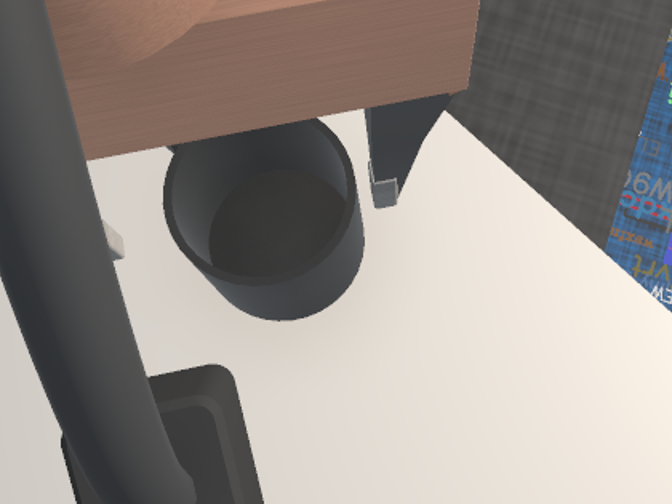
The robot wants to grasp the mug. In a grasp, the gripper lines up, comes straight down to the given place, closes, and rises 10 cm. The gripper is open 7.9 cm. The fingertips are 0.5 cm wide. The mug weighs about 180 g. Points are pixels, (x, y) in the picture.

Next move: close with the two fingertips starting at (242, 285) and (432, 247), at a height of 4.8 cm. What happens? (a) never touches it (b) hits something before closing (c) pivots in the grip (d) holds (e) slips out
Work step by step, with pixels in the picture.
Way in: a finger hits the mug at (212, 265).
Answer: b
